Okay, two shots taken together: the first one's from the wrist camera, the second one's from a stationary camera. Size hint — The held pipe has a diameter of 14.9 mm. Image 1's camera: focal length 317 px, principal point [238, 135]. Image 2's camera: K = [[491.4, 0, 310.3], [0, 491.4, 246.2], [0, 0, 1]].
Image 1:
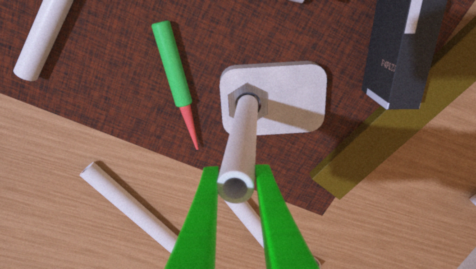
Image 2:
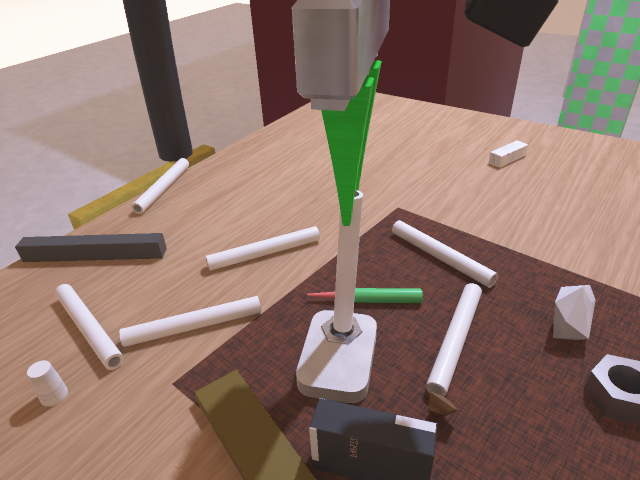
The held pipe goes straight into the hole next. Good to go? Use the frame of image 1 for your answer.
Not yet. Tilt the held pipe's back end 5° right and 3° to the far side, pivoting on its tip. Shift the held pipe 0.9 mm to the far side. Then guide it straight in.
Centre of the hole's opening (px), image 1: [248, 104]
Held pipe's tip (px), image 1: [247, 104]
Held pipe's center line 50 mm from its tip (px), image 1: [244, 129]
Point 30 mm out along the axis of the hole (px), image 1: [250, 120]
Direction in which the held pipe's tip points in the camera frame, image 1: [0.07, -0.37, 0.93]
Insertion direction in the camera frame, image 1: [-0.03, -0.42, 0.91]
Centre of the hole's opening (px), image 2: [341, 328]
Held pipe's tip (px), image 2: [342, 326]
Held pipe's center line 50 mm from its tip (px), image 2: [346, 274]
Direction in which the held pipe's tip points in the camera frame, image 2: [-0.02, 0.85, 0.53]
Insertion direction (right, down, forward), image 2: [0.05, 0.80, 0.60]
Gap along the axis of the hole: 2.4 mm
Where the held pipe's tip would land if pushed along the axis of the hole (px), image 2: [342, 328]
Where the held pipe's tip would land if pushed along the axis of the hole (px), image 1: [247, 103]
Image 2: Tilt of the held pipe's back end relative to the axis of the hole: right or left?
Right
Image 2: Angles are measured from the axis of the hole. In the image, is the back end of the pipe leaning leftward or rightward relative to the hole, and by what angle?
Rightward, 4°
